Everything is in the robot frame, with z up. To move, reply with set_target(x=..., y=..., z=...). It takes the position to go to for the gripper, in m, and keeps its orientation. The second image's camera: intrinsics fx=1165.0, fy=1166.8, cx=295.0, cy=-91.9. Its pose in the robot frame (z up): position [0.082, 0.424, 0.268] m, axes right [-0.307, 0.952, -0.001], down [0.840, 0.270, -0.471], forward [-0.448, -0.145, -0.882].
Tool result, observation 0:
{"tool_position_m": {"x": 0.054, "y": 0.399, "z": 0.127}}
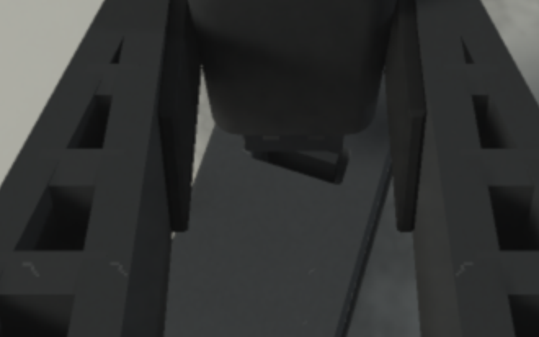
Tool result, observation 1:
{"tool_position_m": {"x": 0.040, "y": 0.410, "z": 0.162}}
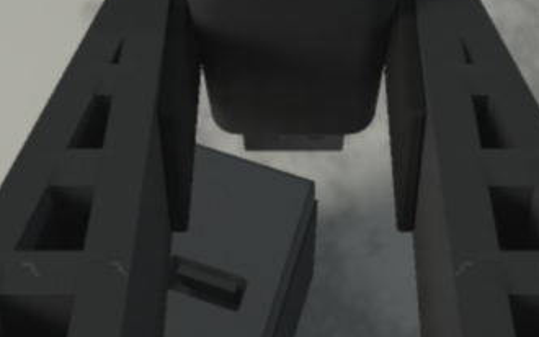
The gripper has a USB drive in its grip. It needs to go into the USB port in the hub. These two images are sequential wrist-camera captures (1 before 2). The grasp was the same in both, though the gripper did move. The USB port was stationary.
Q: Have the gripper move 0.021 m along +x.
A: set_target(x=0.061, y=0.410, z=0.162)
